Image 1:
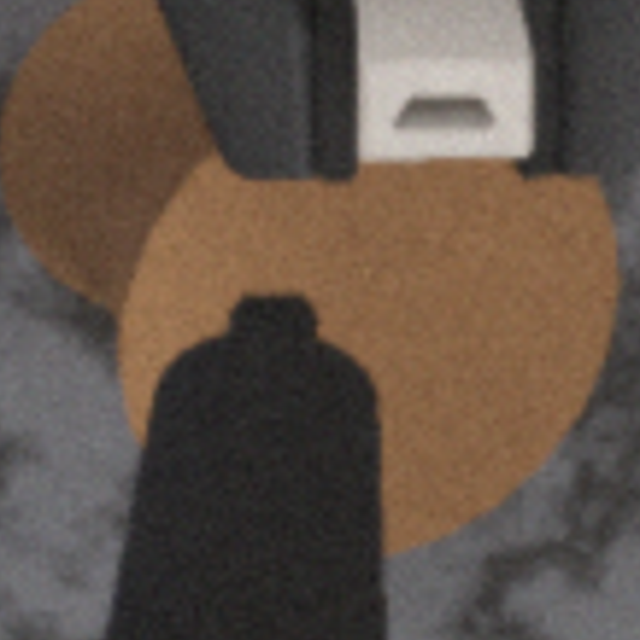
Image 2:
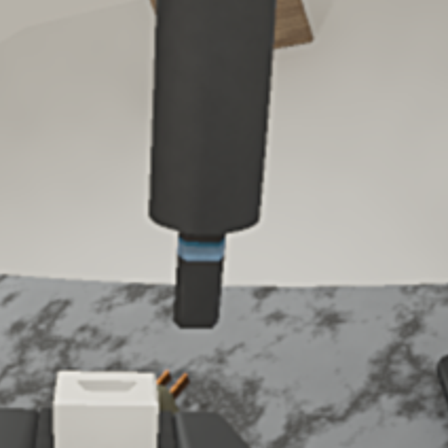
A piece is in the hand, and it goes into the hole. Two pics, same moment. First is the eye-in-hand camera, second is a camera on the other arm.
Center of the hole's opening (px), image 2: (106, 385)
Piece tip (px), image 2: (195, 325)
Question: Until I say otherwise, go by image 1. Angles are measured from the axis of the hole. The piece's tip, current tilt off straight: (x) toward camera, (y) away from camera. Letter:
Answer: y
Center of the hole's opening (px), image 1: (445, 113)
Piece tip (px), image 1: (274, 304)
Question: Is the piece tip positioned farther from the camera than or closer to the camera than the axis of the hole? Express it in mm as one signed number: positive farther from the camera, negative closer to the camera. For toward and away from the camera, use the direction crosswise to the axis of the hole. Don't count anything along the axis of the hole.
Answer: 12
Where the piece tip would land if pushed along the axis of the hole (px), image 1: (274, 298)
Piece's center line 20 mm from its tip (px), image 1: (261, 457)
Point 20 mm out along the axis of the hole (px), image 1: (465, 281)
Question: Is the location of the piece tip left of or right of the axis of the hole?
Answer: Left
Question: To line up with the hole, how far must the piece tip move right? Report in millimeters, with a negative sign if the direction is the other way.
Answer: 10
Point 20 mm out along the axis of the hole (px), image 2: (110, 193)
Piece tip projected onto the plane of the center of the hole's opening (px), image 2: (195, 332)
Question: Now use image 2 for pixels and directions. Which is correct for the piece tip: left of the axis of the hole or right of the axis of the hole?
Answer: Right
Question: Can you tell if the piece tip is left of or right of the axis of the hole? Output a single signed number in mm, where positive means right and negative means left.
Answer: 9
